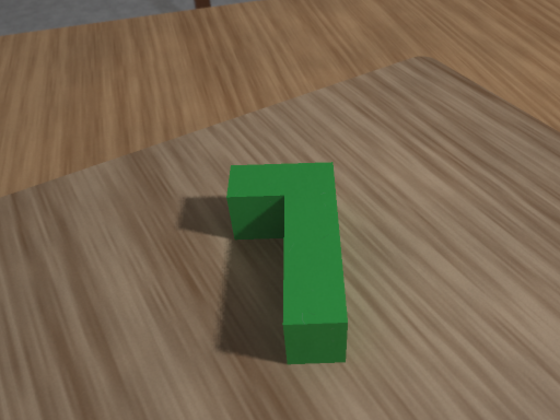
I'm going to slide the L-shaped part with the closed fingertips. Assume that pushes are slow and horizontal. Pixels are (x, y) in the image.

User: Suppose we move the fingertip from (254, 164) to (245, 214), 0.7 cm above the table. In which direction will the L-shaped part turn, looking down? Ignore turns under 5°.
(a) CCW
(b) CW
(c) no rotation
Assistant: a
